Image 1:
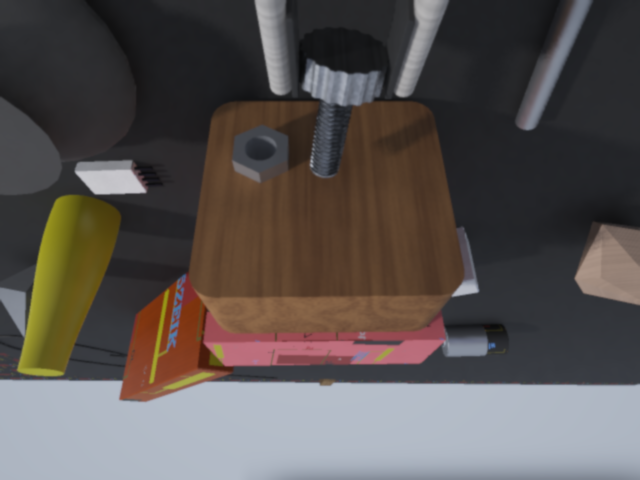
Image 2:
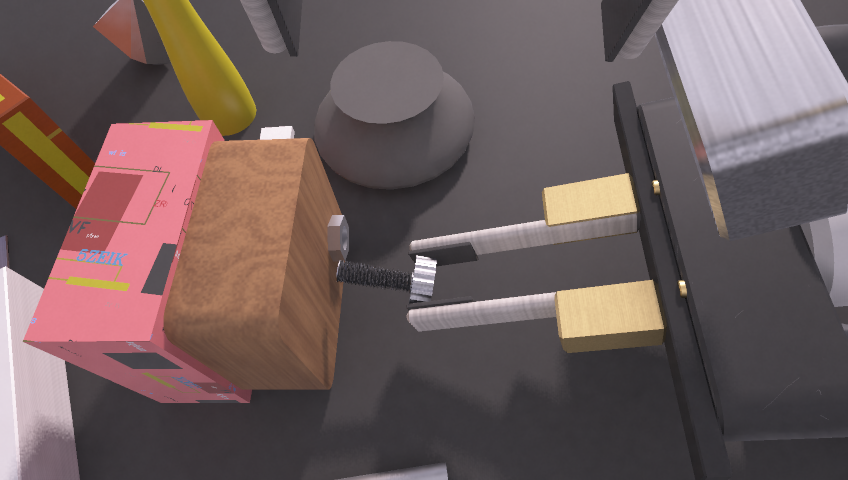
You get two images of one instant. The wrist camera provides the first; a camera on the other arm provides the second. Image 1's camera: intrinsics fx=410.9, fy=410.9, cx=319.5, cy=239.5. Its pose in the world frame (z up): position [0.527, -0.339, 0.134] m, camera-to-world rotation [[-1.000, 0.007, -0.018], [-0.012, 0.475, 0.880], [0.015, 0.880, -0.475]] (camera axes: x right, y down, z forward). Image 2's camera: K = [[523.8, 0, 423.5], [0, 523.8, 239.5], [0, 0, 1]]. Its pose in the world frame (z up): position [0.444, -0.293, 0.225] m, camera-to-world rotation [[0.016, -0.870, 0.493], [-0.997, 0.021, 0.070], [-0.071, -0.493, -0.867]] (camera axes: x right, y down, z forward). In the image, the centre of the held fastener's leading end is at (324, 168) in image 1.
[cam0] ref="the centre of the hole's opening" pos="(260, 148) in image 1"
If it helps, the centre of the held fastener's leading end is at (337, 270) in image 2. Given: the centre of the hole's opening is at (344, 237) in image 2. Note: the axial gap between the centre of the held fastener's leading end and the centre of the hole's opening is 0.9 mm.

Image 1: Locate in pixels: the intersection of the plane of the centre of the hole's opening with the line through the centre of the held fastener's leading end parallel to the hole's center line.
(324, 170)
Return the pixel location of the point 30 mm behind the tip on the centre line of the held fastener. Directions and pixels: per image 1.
(343, 62)
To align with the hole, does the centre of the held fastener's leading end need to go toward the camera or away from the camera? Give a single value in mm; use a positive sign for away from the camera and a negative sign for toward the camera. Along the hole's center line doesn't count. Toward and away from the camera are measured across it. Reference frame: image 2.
15.4
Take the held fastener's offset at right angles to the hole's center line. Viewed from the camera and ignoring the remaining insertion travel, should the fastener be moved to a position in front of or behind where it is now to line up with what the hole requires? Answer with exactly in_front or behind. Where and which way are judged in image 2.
behind
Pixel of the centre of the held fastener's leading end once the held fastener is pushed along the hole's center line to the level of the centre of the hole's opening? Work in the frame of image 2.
(335, 270)
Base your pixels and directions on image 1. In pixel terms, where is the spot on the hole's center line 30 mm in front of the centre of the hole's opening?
(244, 54)
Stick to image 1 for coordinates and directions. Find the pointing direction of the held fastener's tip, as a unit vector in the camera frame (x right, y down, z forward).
[-0.12, 0.61, 0.78]
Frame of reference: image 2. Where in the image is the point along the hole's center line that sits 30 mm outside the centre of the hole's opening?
(424, 236)
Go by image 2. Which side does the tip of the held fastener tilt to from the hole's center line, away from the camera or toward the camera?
Toward
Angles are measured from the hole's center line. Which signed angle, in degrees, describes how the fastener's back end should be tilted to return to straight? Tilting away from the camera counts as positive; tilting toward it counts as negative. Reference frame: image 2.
-5°
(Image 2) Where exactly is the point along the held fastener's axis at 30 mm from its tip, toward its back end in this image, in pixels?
(423, 284)
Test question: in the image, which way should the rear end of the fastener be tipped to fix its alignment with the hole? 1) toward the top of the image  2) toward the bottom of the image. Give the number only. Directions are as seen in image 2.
1
